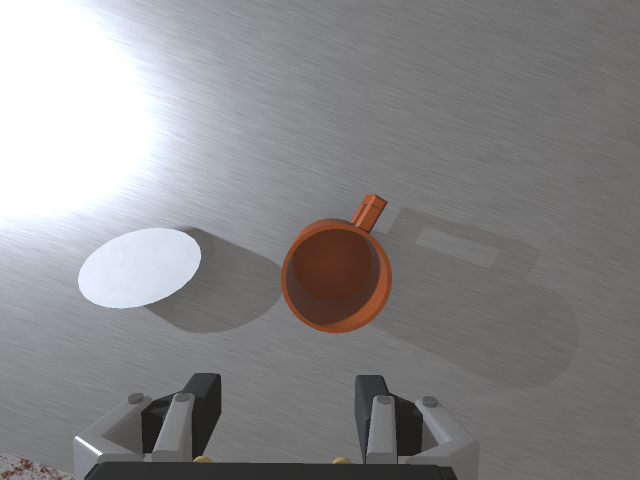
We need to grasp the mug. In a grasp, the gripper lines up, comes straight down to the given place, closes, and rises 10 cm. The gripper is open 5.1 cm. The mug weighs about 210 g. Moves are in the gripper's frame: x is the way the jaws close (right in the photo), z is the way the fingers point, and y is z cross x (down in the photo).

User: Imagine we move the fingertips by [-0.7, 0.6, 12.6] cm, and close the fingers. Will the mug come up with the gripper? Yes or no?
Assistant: No

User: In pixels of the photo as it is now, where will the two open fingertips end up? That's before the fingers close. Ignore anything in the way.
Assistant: [256, 311] and [327, 312]
